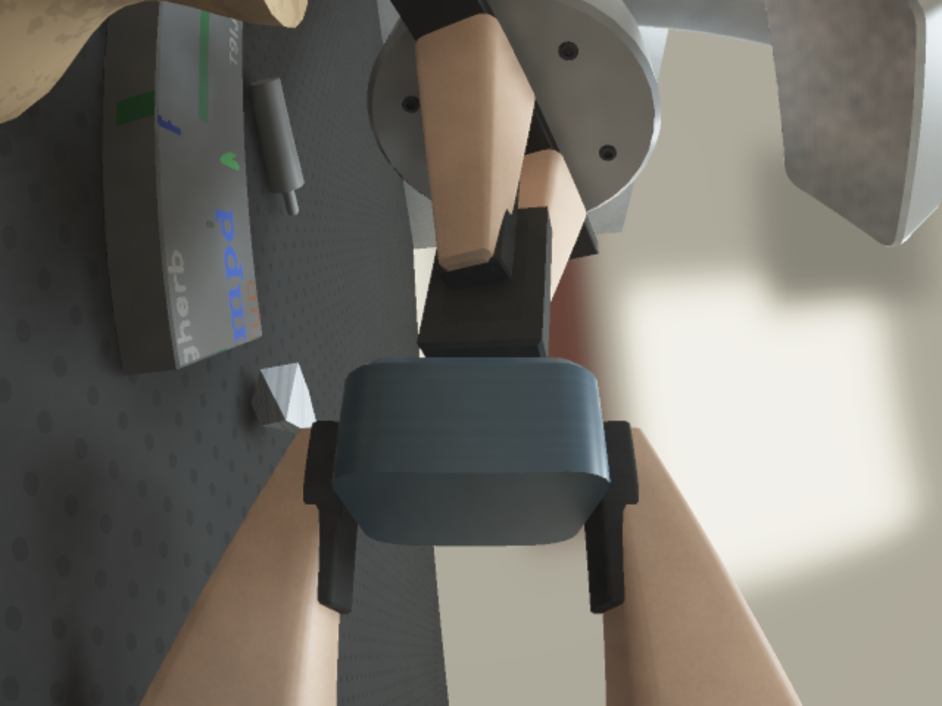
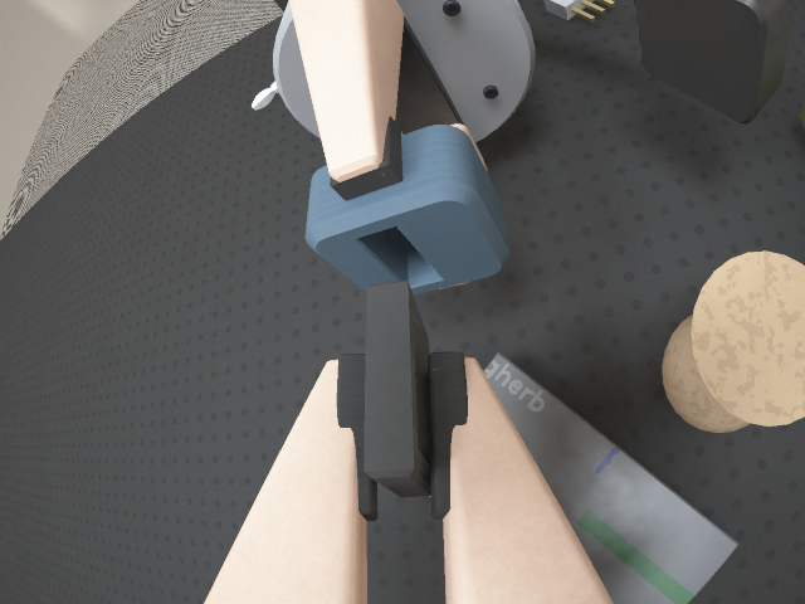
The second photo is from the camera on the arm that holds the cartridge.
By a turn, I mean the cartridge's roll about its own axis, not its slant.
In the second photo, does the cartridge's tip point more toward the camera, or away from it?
Away
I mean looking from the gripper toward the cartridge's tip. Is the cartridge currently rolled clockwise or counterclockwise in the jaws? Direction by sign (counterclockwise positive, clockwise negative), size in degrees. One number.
+12
